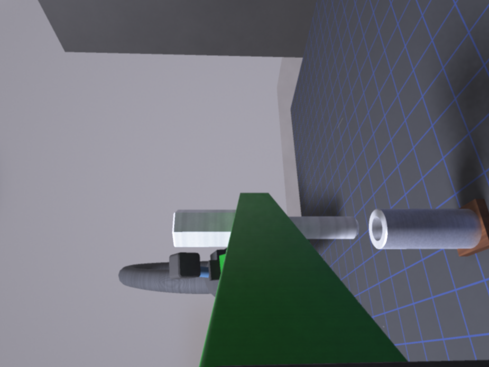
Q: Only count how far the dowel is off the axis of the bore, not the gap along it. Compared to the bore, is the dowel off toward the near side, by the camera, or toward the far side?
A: Toward the near side, 3.9 mm.

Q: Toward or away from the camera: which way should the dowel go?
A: Away from the camera

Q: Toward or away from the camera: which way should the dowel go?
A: Away from the camera
